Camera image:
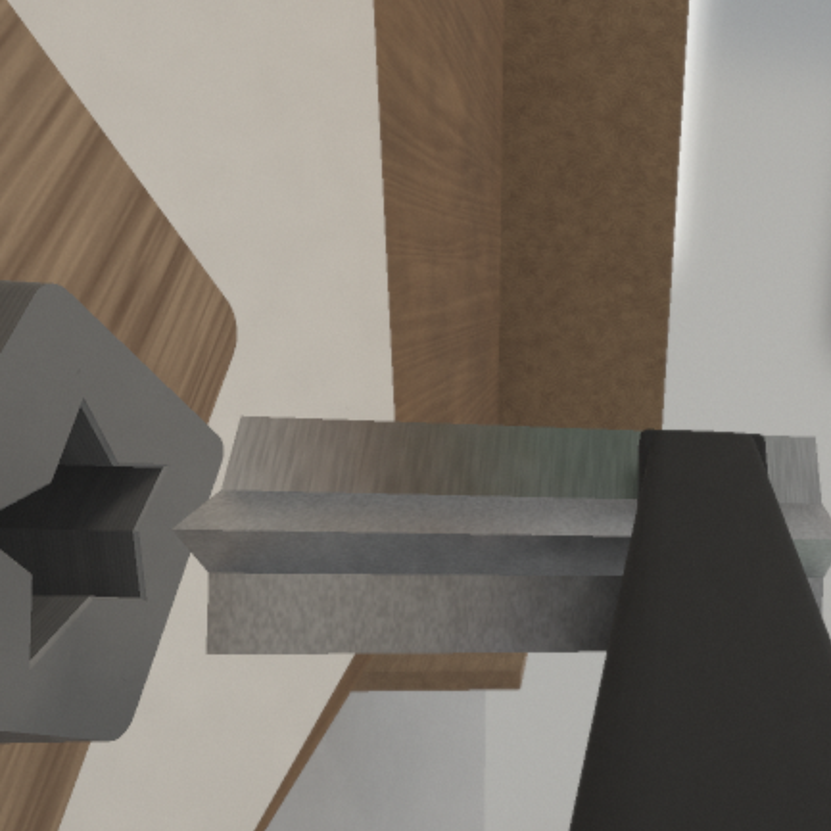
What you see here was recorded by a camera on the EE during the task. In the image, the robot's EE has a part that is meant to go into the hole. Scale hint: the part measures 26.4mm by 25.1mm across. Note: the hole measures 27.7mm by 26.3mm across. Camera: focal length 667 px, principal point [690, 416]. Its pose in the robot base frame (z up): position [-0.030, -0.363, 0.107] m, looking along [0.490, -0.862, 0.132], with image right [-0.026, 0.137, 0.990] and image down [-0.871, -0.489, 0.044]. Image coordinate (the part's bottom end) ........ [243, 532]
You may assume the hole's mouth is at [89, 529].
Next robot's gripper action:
It's lined up and straight, so guide it straight in.
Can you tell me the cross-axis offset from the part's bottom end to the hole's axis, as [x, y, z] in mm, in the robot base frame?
[0.0, -0.3, 0.0]
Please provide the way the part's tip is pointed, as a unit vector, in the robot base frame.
[-0.01, 0.00, -1.00]
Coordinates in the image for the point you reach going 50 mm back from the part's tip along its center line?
[663, 538]
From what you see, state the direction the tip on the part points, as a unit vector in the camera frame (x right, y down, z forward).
[-0.99, -0.04, -0.13]
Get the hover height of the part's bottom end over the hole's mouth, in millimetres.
16.6 mm
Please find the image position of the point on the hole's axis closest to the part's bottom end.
[244, 532]
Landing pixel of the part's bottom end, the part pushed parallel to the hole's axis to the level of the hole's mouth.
[88, 528]
